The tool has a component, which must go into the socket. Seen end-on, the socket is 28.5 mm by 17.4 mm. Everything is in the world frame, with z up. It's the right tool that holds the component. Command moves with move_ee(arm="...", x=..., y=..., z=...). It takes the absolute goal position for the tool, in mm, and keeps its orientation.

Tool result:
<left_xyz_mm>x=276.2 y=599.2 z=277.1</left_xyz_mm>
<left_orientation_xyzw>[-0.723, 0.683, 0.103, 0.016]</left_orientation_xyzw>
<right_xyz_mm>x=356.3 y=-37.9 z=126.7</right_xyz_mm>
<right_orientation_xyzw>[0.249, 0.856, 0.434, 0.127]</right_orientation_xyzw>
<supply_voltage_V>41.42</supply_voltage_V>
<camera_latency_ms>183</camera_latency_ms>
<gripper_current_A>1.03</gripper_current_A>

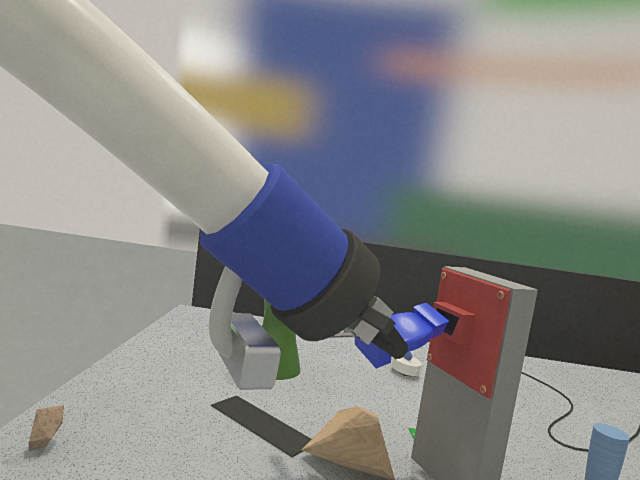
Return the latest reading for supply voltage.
41.42 V
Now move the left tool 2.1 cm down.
move_ee(arm="left", x=276.2, y=599.2, z=256.1)
